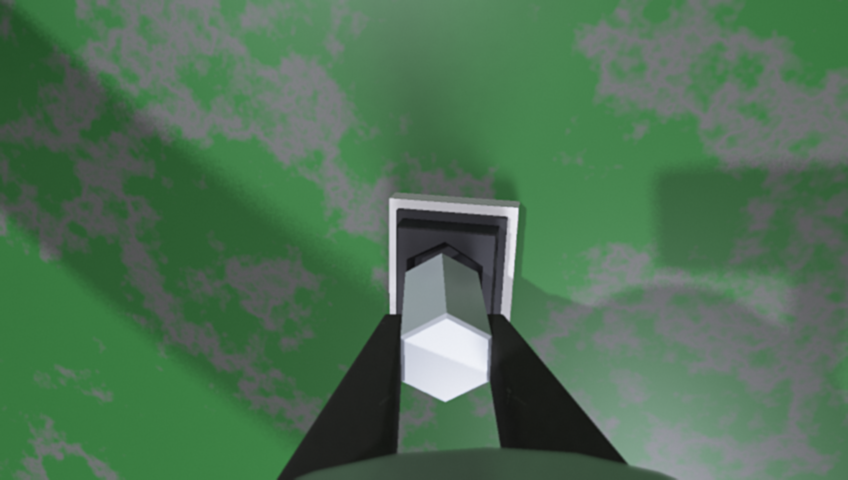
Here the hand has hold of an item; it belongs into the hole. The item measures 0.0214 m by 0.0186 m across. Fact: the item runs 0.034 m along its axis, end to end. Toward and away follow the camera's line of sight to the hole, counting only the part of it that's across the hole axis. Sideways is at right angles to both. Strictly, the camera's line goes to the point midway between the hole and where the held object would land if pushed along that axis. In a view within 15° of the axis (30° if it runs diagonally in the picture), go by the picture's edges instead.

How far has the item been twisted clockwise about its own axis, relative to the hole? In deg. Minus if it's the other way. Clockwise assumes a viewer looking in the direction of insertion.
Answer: -1
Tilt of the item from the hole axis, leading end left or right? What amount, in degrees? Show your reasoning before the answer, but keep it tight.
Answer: Leading end at (441, 289)
30 mm back along its center line: (445, 351)
If it were straight, that would be at (416, 347)
The difference has a component of 28.3 px right
At about 4.72 px/mm, that's 28.3 / 4.72 = 6.0 mm
Its back end leans asin(6.0 / 30) = 12° that way, so its leading end points left
Answer: Left, 12 degrees
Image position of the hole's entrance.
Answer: (443, 283)
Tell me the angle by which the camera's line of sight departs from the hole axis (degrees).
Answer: 26 degrees
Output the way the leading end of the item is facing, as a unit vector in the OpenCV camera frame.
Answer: [0.00, -0.35, 0.94]
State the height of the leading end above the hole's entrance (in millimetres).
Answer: 4.3 mm
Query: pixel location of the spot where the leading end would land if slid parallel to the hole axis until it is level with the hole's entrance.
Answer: (444, 283)
